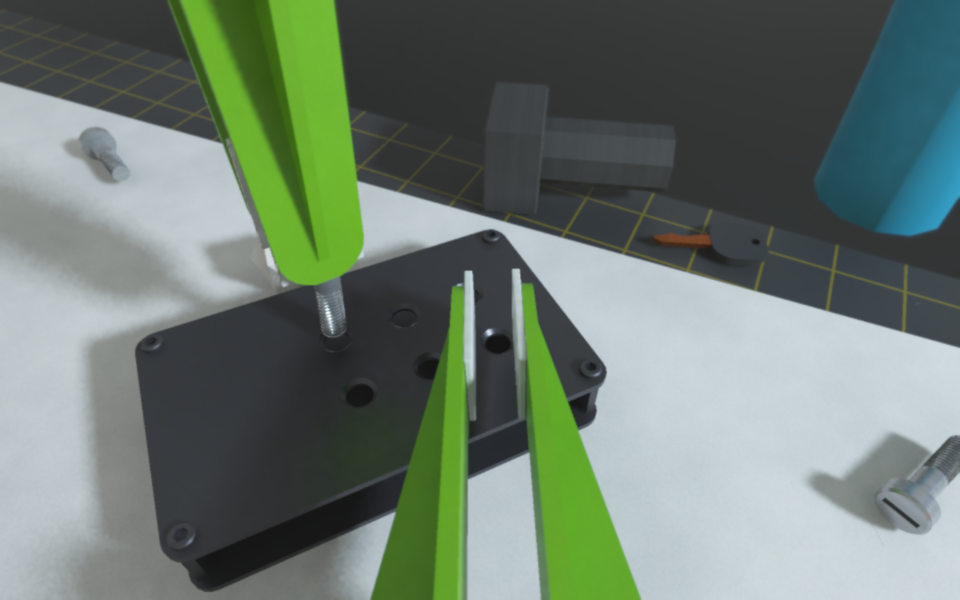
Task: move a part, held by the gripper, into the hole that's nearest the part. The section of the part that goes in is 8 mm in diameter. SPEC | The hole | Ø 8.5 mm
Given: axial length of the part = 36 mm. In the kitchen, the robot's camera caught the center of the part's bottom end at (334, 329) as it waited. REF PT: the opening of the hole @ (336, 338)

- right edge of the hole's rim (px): (349, 335)
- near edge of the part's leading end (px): (336, 337)
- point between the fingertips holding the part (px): (312, 252)
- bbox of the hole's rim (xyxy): [323, 328, 349, 348]
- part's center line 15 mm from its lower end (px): (329, 294)
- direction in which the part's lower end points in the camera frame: [-0.05, 0.76, 0.65]
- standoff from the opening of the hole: 2.5 mm
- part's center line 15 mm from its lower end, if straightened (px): (326, 297)
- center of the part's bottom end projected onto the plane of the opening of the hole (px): (335, 334)

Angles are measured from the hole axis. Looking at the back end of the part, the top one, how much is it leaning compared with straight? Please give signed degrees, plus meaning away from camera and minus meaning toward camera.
+4.9°

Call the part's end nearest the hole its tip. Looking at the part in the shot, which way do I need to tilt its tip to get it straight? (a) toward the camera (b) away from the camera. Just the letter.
b

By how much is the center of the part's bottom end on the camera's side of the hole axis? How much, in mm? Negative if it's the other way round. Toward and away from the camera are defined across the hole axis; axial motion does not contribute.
-1.7

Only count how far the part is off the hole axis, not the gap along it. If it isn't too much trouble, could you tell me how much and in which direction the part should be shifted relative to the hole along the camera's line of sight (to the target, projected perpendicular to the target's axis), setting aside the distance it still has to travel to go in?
1.7 mm toward the camera

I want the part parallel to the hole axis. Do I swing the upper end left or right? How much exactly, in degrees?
left, 4.2°
